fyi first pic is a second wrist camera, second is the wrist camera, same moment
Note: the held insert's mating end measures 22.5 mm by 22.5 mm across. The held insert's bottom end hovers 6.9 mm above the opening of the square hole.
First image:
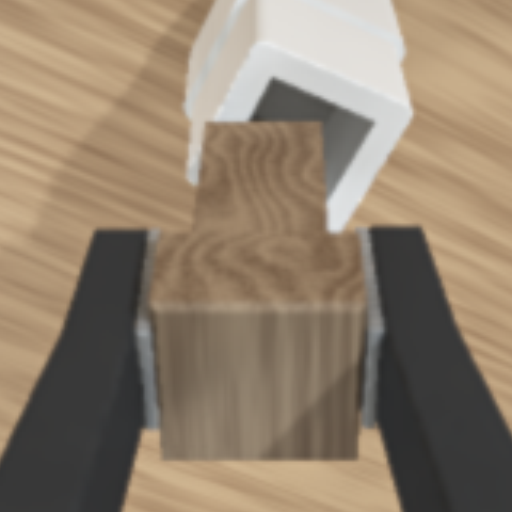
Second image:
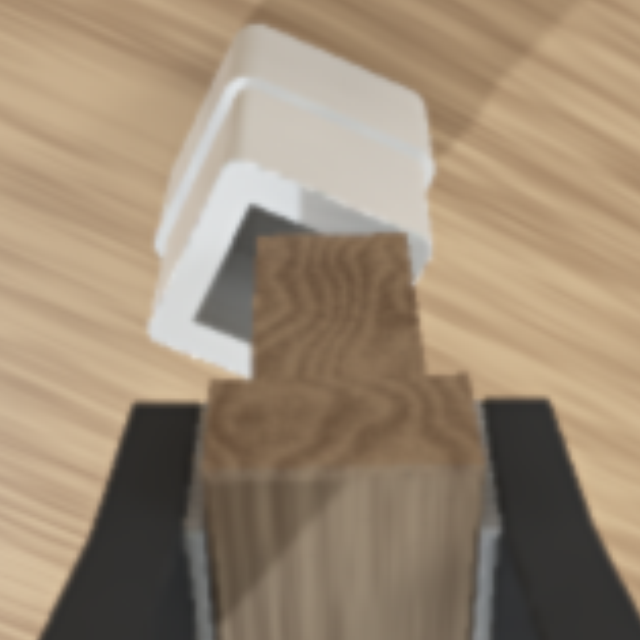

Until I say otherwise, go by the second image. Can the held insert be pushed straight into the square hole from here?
Not yet. Roll the held insert 26° clockwise, as seen from its rear end. Shift the held insert 0.71 cm to the left and 0.25 cm away from the viewer. Then push it straight in.
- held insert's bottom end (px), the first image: [263, 171]
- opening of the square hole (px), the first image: [298, 145]
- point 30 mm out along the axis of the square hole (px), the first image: [304, 225]
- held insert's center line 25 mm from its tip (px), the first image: [261, 240]
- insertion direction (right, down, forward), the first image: [-0.02, -0.61, 0.80]
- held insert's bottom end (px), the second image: [332, 299]
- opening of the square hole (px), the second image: [287, 290]
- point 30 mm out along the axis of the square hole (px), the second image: [282, 392]
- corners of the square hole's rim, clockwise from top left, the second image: [250, 202], [386, 260], [322, 373], [192, 321]
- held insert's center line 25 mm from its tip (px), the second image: [336, 387]
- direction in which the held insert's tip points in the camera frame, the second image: [-0.04, -0.61, 0.79]
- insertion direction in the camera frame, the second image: [-0.02, -0.61, 0.80]
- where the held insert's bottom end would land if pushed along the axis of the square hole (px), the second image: [332, 278]
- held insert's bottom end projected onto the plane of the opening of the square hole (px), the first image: [263, 154]

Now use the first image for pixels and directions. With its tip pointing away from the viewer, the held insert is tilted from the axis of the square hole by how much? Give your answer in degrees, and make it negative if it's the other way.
1
